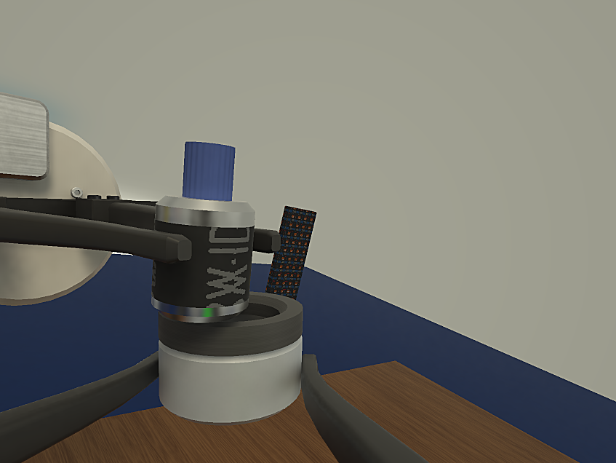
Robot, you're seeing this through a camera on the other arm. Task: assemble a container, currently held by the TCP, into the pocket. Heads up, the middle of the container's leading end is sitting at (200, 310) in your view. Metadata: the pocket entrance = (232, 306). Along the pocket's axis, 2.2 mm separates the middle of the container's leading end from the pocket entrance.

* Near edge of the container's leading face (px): (198, 322)
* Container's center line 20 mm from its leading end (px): (205, 226)
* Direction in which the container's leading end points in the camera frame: [-0.09, 0.99, 0.13]
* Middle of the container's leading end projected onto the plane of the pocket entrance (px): (200, 319)
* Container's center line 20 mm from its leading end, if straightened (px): (200, 226)

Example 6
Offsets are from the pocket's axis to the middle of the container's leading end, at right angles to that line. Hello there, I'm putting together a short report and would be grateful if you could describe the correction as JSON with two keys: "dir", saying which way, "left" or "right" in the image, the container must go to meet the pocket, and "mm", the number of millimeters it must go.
{"dir": "right", "mm": 7.9}

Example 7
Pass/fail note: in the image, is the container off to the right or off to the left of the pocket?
Off to the left

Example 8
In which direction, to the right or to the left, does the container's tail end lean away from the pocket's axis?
Right

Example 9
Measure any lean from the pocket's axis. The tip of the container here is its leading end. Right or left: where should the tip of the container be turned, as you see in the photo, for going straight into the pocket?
right

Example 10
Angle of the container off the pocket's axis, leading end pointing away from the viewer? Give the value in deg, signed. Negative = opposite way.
3

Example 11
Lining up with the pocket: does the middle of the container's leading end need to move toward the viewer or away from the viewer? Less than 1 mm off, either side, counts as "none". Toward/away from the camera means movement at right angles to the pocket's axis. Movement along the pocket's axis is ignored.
Away
